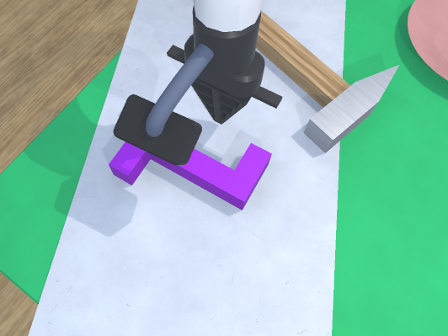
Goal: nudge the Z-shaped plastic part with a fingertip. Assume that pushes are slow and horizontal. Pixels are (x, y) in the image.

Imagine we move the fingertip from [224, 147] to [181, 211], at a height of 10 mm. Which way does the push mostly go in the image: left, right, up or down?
down

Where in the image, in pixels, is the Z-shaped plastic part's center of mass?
[190, 164]

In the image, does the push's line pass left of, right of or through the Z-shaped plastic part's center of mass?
Right of it

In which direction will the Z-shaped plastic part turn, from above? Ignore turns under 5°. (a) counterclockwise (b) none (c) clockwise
c
